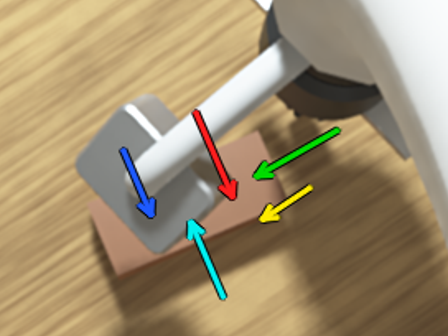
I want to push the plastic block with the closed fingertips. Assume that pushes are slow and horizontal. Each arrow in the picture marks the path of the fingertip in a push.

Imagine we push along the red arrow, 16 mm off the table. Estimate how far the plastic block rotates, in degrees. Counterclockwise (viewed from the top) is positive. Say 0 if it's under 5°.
-30
